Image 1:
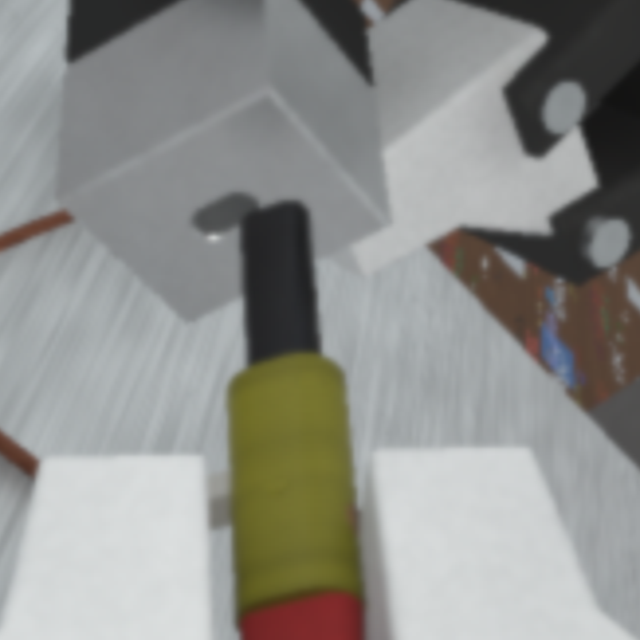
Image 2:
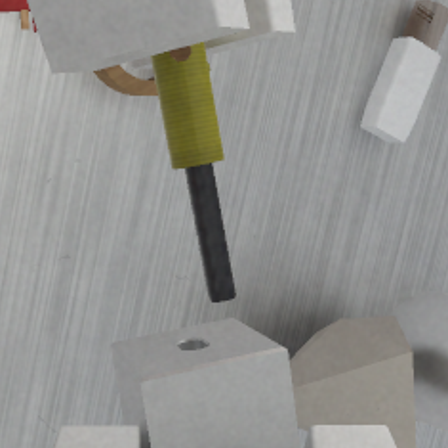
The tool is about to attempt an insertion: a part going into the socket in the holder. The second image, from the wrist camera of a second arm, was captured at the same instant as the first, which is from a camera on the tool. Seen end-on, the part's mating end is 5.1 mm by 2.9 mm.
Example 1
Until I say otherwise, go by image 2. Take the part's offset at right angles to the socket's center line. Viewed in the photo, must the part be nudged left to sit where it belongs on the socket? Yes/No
Yes
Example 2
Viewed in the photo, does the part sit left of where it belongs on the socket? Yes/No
No
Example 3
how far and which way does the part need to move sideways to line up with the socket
4.2 mm left
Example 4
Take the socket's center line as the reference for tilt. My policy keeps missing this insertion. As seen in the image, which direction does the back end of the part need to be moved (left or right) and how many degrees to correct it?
Right, 2 degrees
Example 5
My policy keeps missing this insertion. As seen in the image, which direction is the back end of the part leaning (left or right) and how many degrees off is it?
Left, 2 degrees
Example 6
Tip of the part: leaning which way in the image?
Right
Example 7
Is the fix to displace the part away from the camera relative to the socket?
Yes
